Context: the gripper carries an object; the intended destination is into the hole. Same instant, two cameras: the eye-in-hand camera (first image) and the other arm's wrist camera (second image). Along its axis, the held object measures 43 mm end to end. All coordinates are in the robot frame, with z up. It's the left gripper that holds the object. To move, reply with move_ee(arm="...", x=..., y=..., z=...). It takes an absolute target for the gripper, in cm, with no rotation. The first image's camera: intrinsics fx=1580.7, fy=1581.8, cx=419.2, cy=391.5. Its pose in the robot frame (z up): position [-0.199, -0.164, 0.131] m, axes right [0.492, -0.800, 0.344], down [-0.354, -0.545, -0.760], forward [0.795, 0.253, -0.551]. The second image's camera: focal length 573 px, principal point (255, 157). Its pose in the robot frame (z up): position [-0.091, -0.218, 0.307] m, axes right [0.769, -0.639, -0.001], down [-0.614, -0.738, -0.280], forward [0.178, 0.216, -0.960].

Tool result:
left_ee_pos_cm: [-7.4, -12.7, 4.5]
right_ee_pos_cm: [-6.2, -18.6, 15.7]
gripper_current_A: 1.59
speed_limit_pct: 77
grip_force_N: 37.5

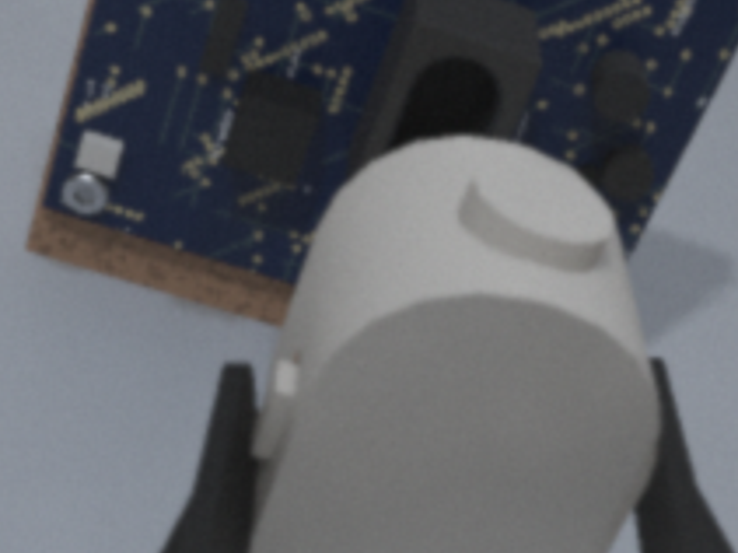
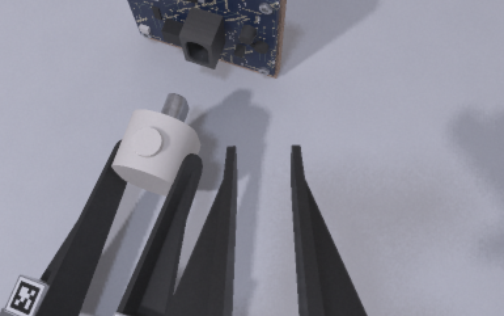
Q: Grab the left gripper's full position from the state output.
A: [-7.4, -12.7, 4.5]
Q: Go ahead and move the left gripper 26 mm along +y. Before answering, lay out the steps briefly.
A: Now at [-7.4, -12.7, 4.5]
Move by [0.0, 2.6, 0.0]
x: -7.4 + 0.0 = -7.4
y: -12.7 + 2.6 = -10.1
z: 4.5 + 0.0 = 4.5
So: move_ee(arm="left", x=-7.4, y=-10.1, z=4.5)
